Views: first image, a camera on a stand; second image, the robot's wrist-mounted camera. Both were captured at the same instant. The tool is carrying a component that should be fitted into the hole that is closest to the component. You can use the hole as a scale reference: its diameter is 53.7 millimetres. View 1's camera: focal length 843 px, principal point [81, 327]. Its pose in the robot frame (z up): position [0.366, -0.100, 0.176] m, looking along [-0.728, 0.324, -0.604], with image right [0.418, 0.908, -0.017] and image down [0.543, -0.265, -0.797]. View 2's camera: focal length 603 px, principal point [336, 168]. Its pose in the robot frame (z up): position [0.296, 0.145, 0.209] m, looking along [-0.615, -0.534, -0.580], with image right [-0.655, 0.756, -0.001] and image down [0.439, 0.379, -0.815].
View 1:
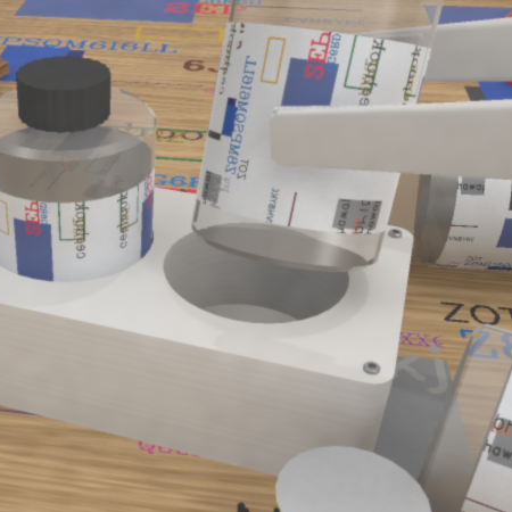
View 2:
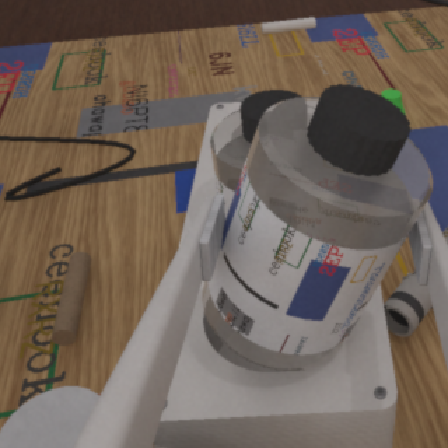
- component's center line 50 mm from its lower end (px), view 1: [320, 65]
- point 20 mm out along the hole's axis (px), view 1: [262, 208]
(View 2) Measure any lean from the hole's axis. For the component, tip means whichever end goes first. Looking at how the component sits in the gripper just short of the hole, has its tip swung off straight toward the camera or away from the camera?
Its tip has swung 3° away from the camera.
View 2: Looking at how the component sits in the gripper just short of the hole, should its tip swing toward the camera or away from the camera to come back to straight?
Its tip should swing 3° toward the camera.
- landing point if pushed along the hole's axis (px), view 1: [277, 272]
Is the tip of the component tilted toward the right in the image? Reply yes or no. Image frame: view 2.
no
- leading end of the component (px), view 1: [281, 247]
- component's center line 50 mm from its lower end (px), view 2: [324, 202]
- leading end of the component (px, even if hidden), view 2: [276, 307]
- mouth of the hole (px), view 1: [254, 268]
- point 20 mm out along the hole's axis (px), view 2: [274, 270]
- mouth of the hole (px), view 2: [277, 309]
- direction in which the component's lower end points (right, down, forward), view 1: [-0.13, 0.94, 0.32]
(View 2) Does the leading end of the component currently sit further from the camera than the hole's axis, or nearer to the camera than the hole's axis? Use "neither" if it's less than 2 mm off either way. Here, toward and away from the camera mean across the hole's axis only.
nearer
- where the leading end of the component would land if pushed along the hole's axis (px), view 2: [277, 324]
